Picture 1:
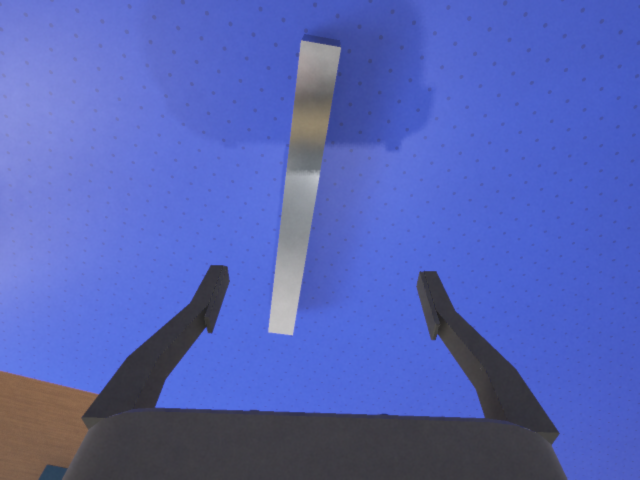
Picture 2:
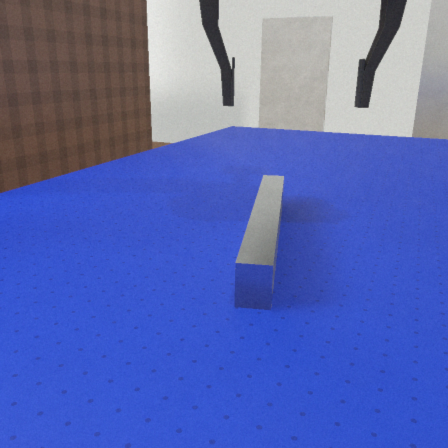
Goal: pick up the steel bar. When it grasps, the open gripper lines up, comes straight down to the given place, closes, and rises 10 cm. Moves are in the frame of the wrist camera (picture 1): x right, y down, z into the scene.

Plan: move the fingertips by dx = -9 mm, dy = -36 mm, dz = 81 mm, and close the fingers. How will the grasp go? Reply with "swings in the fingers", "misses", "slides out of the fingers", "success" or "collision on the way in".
success

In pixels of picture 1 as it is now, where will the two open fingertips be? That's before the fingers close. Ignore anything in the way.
[244, 210] and [374, 214]

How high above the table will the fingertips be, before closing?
12 mm

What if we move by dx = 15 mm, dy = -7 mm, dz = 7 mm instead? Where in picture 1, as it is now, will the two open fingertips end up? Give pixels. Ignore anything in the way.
[263, 257] and [444, 262]

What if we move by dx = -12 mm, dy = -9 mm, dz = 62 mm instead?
[233, 250] and [373, 254]

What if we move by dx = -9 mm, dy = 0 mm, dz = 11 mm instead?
[216, 271] and [394, 276]

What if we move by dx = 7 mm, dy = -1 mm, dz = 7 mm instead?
[247, 269] and [428, 274]
